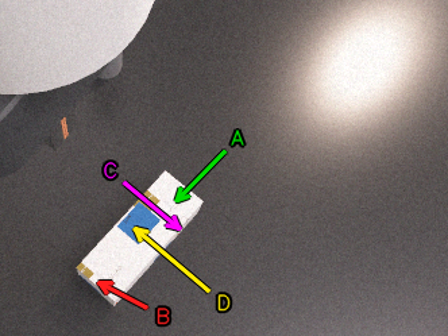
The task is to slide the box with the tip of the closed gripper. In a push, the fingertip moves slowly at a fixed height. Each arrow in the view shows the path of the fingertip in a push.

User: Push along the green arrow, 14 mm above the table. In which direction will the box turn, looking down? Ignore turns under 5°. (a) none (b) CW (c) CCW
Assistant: a
